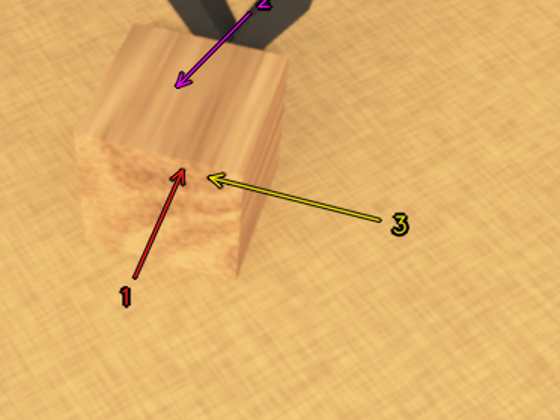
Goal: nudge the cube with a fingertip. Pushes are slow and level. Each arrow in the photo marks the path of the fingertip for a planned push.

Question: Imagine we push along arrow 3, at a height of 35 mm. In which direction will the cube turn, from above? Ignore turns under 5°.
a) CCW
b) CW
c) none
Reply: b
